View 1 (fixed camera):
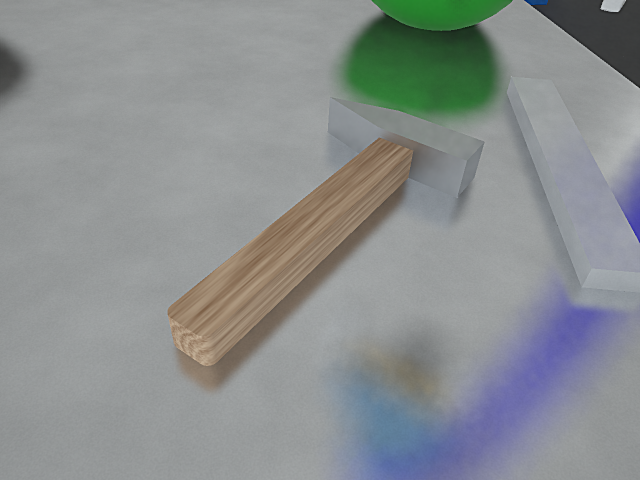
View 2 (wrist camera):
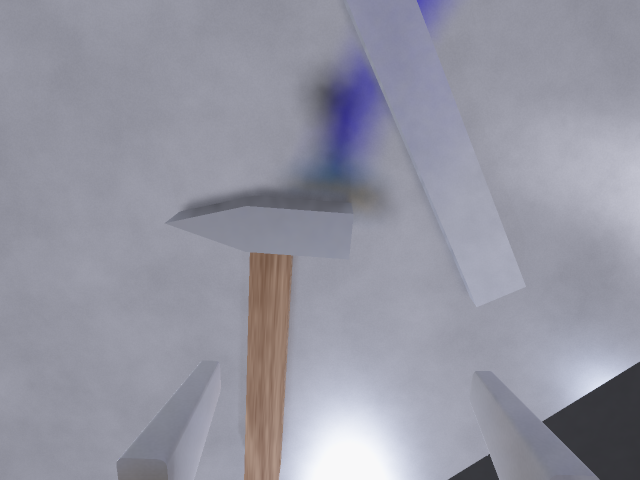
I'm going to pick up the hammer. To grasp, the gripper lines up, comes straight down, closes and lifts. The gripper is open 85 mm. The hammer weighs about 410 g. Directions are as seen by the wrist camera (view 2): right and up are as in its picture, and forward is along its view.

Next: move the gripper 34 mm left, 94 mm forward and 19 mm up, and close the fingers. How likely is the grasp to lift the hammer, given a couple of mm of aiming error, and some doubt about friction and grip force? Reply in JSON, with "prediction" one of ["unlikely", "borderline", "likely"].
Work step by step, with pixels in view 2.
Open fingertips: [196, 289] and [350, 295]
Their height above the table: 21 mm
Way in: clear.
Between the pads: nothing. They close 2 mm short of it.
Answer: {"prediction": "unlikely"}
